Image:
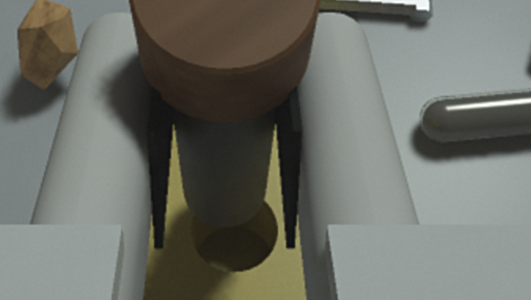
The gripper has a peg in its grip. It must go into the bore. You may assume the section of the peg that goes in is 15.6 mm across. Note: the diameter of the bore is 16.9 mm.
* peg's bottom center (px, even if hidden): x=224, y=188
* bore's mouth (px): x=234, y=229
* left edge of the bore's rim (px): x=190, y=229
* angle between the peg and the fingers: 61°
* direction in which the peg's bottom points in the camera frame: [0.00, 0.51, 0.86]
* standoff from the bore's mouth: 0.0091 m
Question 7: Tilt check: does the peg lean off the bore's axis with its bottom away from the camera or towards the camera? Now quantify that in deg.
6° away
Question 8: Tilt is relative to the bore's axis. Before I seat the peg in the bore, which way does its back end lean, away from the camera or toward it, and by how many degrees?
Toward the camera, by 6 degrees.
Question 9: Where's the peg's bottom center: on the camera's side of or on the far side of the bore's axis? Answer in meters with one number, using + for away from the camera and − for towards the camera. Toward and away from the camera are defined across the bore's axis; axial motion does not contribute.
0.0043
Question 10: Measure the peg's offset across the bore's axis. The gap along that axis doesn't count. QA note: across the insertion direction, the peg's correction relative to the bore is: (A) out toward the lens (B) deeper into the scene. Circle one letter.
A
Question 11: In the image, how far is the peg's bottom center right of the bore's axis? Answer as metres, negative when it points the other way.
-0.0018
